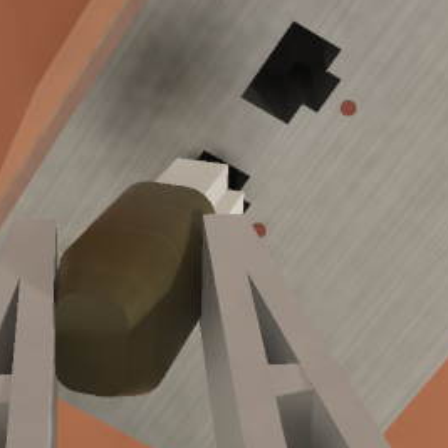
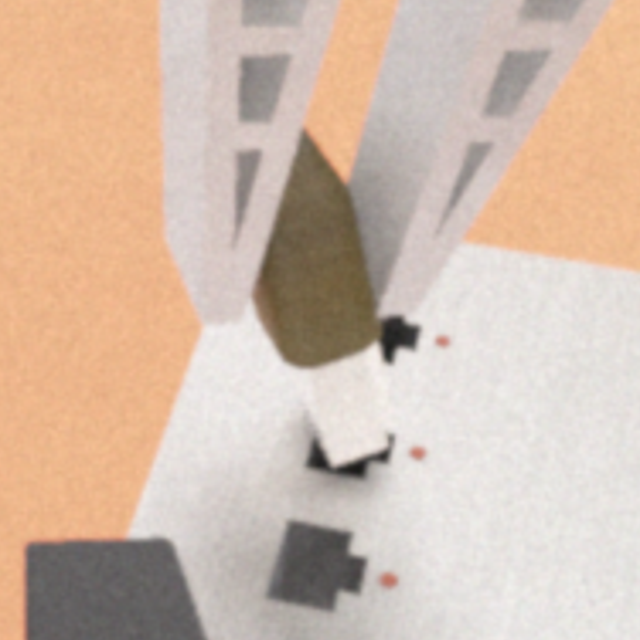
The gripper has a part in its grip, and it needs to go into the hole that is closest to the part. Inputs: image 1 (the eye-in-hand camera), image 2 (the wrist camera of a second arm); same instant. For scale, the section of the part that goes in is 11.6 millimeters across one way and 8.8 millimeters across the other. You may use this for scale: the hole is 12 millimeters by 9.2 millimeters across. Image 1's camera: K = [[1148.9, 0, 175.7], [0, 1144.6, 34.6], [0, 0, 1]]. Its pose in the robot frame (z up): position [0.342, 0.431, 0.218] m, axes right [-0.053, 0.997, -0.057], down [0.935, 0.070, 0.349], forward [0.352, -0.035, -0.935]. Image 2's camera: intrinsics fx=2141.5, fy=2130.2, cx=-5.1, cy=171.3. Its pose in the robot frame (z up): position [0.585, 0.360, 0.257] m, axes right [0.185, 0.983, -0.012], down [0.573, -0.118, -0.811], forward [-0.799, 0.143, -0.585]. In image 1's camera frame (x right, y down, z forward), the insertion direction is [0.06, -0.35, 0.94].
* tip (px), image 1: (201, 203)
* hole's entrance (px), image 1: (202, 198)
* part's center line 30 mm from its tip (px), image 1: (124, 301)
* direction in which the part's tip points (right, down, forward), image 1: [0.28, -0.20, 0.94]
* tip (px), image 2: (343, 429)
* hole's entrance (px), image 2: (343, 439)
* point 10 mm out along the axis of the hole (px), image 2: (351, 374)
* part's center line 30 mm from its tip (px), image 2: (291, 215)
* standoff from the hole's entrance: 1.6 mm
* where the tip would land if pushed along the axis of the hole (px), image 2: (342, 439)
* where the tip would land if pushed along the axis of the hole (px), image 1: (201, 197)

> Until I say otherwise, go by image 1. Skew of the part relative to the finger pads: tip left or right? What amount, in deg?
right, 20.8 degrees

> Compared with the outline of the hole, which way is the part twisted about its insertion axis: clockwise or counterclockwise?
It's twisted counterclockwise.

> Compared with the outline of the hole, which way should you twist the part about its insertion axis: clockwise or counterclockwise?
Twist it clockwise.

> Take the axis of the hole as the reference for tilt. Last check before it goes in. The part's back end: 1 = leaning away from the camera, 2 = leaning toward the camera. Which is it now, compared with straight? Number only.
2

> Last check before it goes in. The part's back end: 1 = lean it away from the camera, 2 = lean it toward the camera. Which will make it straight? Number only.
1

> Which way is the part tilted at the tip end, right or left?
Right

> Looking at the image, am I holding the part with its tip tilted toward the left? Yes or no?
No

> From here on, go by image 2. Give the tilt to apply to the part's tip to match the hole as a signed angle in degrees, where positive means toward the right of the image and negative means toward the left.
-15.5°
